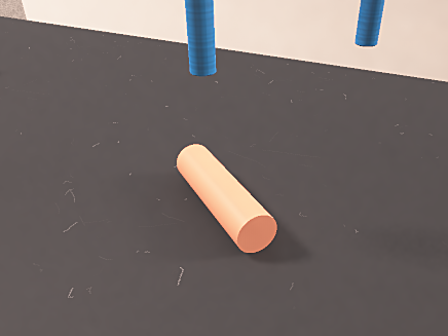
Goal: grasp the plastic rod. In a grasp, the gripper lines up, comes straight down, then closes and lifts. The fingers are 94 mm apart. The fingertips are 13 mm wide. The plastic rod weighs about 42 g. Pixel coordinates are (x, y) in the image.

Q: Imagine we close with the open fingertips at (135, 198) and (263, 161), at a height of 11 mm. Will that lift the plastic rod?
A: Yes.
